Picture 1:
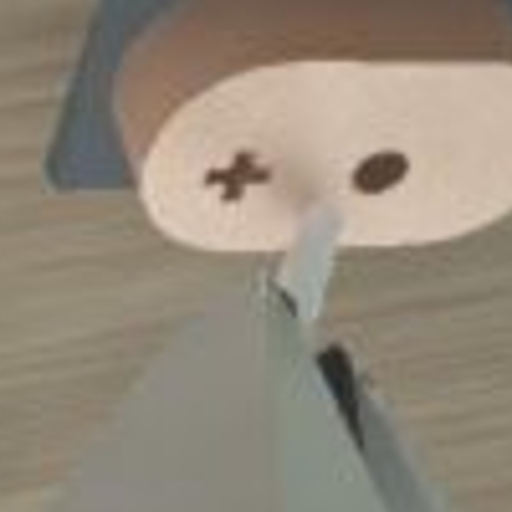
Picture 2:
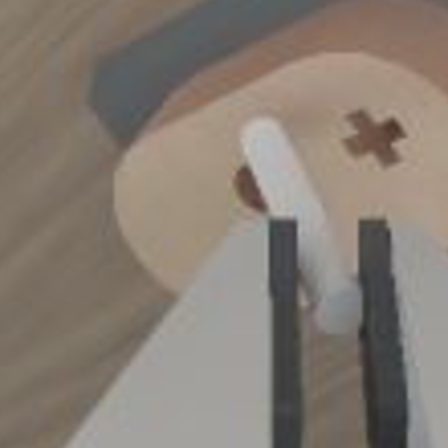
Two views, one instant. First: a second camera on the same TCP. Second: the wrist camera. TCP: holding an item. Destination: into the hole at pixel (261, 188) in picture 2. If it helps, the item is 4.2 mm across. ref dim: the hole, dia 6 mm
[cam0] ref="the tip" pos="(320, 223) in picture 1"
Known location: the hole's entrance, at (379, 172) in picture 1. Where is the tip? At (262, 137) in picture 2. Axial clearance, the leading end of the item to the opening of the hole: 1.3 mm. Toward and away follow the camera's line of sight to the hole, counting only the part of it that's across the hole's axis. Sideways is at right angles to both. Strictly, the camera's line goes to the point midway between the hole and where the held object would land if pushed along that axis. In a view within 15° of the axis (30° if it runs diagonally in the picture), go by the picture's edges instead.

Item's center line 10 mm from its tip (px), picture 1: (304, 274)
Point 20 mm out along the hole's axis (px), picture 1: (458, 334)
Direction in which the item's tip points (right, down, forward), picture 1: [0.22, -0.41, 0.89]
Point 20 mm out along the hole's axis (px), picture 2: (179, 317)
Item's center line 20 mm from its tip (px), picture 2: (310, 241)
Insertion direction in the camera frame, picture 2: [0.36, -0.50, 0.79]
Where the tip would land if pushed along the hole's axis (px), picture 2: (267, 130)
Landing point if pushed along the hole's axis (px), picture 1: (316, 213)
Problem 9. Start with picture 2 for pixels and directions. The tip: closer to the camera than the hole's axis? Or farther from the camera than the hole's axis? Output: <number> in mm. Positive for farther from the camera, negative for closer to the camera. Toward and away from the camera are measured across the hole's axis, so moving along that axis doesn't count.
-6.8
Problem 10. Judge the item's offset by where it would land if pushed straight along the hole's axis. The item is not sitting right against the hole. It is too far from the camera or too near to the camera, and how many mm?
Too near to the camera, by 6.8 mm.
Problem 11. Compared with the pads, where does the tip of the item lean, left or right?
Left
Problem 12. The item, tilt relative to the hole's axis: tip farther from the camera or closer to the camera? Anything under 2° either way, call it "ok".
Farther
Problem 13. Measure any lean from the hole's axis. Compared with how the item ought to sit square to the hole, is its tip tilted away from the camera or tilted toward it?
Away from the camera
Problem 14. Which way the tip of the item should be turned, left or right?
It should be turned to the right.
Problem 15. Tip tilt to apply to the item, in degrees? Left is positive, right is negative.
-24°
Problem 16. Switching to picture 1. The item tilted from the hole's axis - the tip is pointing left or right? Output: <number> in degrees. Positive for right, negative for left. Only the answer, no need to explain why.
18
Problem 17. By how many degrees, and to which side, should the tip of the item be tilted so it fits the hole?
18° to the left
